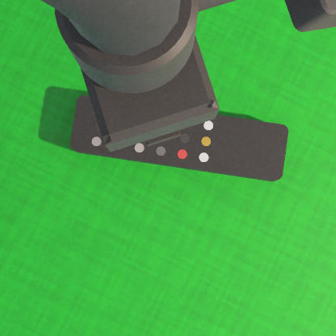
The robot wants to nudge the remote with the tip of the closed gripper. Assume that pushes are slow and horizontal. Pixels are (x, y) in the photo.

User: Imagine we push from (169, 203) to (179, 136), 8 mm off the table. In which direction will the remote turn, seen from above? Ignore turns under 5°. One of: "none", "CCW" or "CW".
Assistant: none
